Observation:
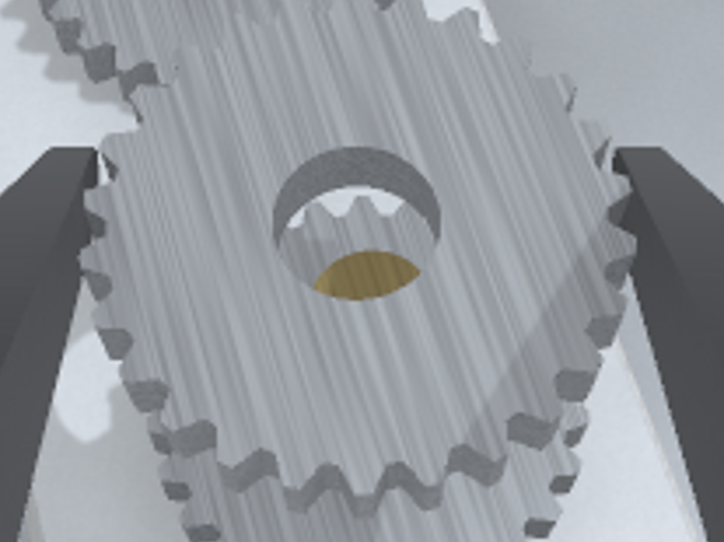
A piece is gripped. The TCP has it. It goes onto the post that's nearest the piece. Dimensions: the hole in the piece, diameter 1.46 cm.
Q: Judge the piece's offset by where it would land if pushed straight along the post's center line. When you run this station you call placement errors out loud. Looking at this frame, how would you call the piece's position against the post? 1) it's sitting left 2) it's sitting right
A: 1

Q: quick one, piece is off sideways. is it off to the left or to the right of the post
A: to the left

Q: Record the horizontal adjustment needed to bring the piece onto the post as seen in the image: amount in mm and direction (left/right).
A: 2 mm right

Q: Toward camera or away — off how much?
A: 3 mm away from the camera.

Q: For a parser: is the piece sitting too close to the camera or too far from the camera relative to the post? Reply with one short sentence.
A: It is too far from the camera.

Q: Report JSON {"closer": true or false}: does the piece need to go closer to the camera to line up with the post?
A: {"closer": true}
